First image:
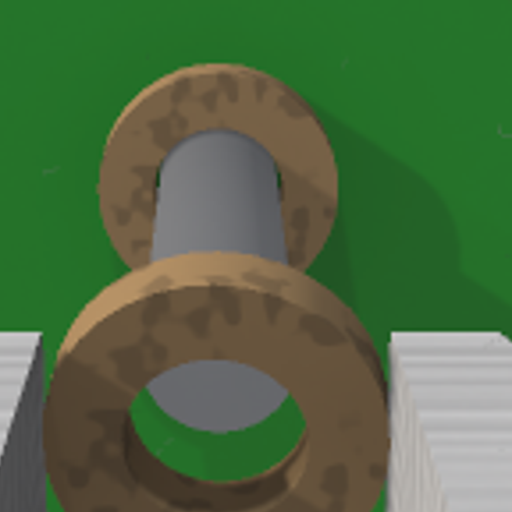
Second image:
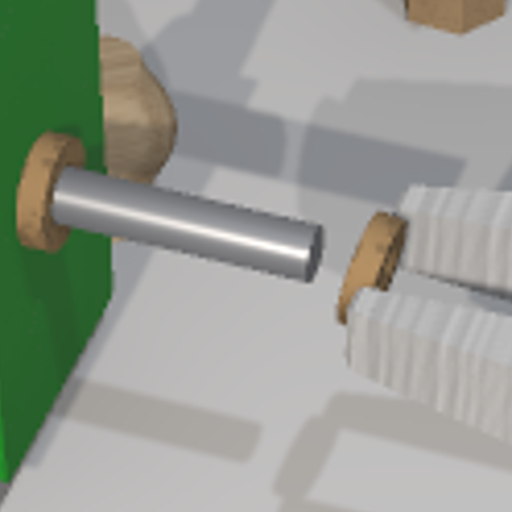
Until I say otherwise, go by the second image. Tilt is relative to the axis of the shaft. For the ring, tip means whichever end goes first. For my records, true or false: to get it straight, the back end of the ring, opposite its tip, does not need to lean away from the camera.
True
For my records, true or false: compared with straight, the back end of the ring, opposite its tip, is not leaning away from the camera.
False
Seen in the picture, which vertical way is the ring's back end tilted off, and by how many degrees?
Down, 8°
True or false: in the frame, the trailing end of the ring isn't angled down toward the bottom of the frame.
False
